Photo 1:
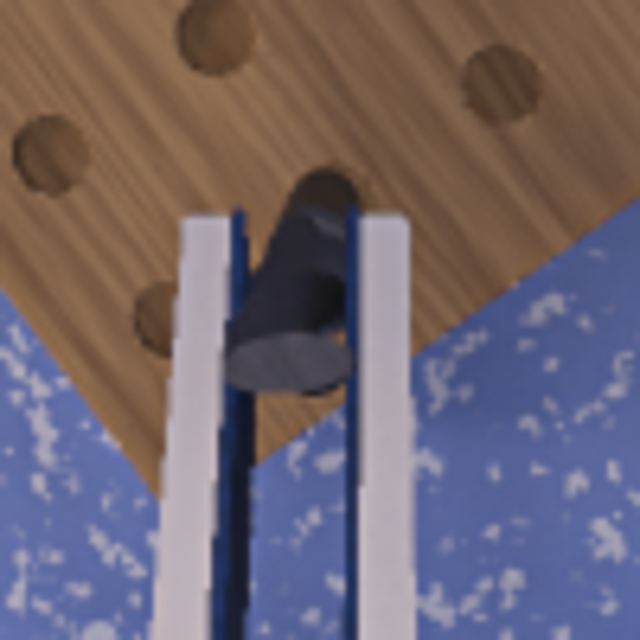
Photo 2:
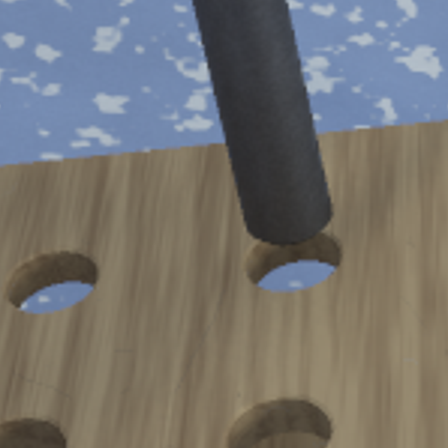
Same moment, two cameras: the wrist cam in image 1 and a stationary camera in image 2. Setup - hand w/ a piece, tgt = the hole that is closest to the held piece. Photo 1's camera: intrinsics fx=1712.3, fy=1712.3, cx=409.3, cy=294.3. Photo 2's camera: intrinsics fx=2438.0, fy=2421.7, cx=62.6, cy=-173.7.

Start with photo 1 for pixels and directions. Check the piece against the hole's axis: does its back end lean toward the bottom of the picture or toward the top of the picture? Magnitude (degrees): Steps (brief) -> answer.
Leading end at (324, 205)
50 mm back along its center line: (310, 266)
If it were straight, that would be at (286, 243)
The difference has a component of 22.4 px toward the bottom of the picture
At about 11.17 px/mm, that's 22.4 / 11.17 = 2.0 mm
Its back end leans asin(2.0 / 50) = 2° that way, so its leading end points toward the top of the picture
Answer: down, 2°
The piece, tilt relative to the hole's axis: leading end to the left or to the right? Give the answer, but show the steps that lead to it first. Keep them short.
Leading end at (324, 205)
50 mm back along its center line: (310, 266)
If it were straight, that would be at (286, 243)
The difference has a component of 24.0 px to the right
At about 11.21 px/mm, that's 24.0 / 11.21 = 2.1 mm
Its back end leans asin(2.1 / 50) = 2° that way, so its leading end points to the left
Answer: left
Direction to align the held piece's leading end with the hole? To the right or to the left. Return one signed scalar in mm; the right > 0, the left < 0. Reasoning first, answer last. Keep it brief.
Leading end at (324, 205), hole at (334, 203)
Gap along the axis ≈ 4.6 mm
Pushed straight in, it lands at (327, 203)
Its miss has a component of 7.6 px to the left
Scale that way ≈ 8.28 px/mm
Offset = 7.6 / 8.28 = 0.9 mm
Answer: 0.9
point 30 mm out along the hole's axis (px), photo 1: (316, 223)
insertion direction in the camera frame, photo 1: [0.02, -0.12, 0.99]
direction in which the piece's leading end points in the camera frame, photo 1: [-0.02, -0.16, 0.99]
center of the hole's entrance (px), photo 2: (292, 257)
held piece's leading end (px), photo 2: (290, 224)
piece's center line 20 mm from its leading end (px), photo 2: (251, 51)
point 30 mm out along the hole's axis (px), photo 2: (234, 7)
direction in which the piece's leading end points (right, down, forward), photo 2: [0.22, 0.89, 0.41]
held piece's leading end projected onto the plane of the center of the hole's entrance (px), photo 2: (298, 260)
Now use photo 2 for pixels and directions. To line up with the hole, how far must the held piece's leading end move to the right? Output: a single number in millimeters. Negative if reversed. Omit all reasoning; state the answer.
-0.6
